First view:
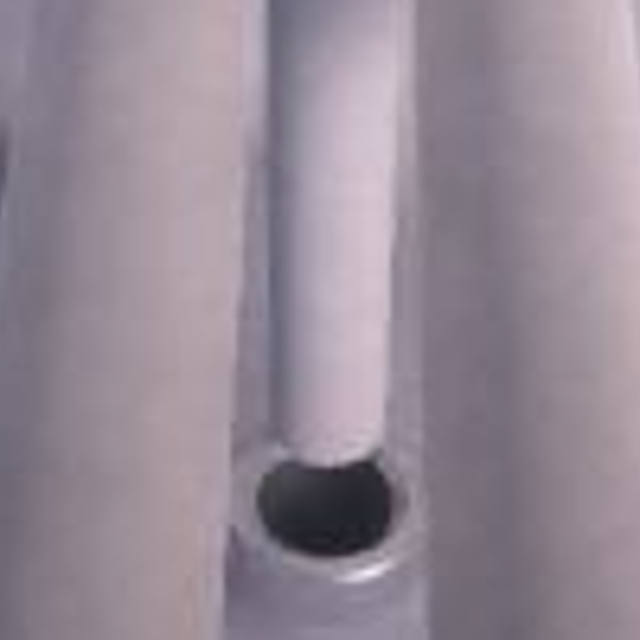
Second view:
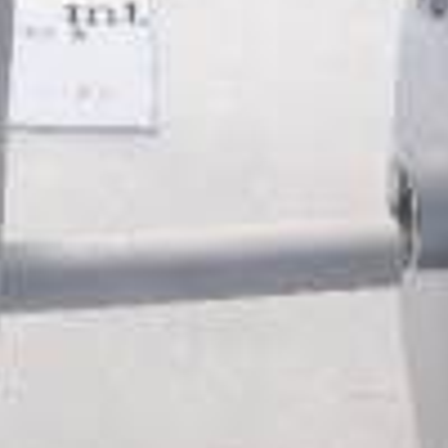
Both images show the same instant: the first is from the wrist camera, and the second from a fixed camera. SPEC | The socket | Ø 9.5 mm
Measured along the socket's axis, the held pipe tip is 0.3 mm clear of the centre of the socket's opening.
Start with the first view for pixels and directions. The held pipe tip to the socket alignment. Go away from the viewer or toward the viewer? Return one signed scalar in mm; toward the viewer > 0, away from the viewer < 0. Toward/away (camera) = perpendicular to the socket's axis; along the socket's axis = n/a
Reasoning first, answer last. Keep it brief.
The first view: leading end at [327, 421], socket at [325, 494]
The second view: leading end at [393, 251], socket at [401, 206]
Let g be the gap along the axis, d the offset away from the first view's camera, and s the offset to the right in the first view
s ≈ -0.1 mm
In the first view it looks 5.3 mm out along the axis: 0.6 g + 0.8 d = 5.3
In the second view it looks 1.2 mm out along the axis: 0.97 g + 0.16 d + 0.18 s = 1.2
Solving: g = 0.2 mm, d = 6.5 mm
Answer: 6.5

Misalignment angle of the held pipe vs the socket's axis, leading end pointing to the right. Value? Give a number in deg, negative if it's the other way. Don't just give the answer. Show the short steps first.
Leading end at [327, 421]
30 mm back along its center line: [331, 130]
If it were straight, that would be at [340, 122]
The difference has a component of 8.4 px to the left
At about 16.2 px/mm, that's 8.4 / 16.2 = 0.5 mm
Its tail end leans asin(0.5 / 30) = 1° that way, so its leading end points to the right
Answer: 1

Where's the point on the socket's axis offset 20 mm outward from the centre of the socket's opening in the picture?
[334, 307]

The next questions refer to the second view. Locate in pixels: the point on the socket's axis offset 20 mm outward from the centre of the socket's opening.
[225, 219]

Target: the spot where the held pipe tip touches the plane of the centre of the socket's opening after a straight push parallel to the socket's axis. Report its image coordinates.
[395, 251]

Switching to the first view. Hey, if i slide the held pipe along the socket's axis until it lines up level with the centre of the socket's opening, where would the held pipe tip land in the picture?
[327, 423]

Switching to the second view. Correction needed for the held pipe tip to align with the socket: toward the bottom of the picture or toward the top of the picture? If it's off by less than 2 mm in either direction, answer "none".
Up
